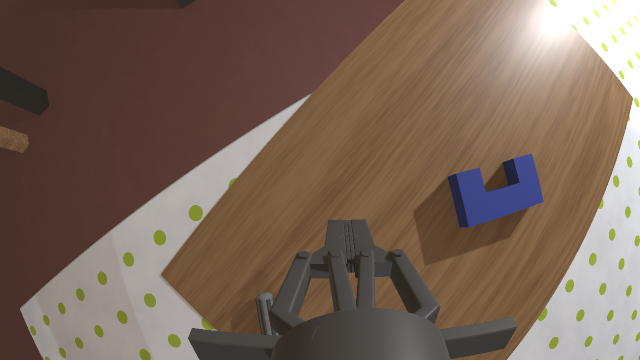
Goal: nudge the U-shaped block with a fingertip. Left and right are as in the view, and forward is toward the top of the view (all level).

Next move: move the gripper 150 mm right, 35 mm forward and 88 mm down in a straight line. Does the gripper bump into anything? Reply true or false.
true
